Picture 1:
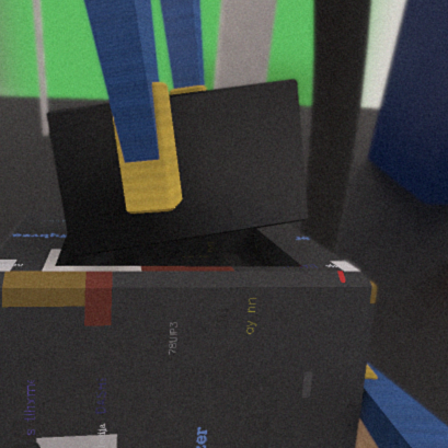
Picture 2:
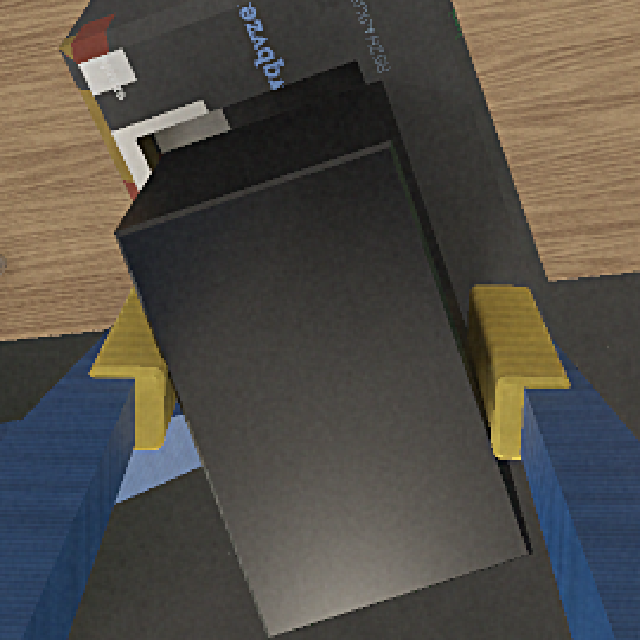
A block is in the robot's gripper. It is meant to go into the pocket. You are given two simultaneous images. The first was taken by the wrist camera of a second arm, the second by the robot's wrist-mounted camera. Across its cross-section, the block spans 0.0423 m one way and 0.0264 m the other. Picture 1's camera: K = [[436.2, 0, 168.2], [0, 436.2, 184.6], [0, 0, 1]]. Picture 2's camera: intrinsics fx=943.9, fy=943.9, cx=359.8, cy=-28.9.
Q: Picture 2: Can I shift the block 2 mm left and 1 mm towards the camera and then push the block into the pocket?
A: Not yet. Swing the block's tail end 3 degrees right and 10 degrees away from the camera, pivoting on its leading end. Then make that move, and slide it straight in.
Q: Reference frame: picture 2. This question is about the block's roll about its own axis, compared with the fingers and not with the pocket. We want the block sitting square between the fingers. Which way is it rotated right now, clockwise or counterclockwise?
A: Right now it's rotated counterclockwise, by 21°.
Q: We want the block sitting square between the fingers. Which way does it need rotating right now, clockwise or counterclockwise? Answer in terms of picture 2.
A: It needs rotating clockwise, by 21°.
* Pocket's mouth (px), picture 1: [172, 242]
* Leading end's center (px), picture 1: [182, 220]
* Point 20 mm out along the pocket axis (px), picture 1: [178, 143]
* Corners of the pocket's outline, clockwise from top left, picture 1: [70, 223], [254, 226], [303, 266], [54, 266]
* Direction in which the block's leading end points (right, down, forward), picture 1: [0.13, 0.98, 0.18]
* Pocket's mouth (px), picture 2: [310, 251]
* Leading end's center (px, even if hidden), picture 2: [332, 280]
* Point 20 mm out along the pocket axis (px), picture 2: [313, 362]
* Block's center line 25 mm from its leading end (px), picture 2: [328, 398]
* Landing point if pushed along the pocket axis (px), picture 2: [331, 260]
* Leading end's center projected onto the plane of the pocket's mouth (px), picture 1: [181, 240]
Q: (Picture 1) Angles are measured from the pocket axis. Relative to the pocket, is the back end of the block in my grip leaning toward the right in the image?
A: No
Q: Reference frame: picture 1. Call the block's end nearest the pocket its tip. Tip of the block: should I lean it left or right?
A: Left.
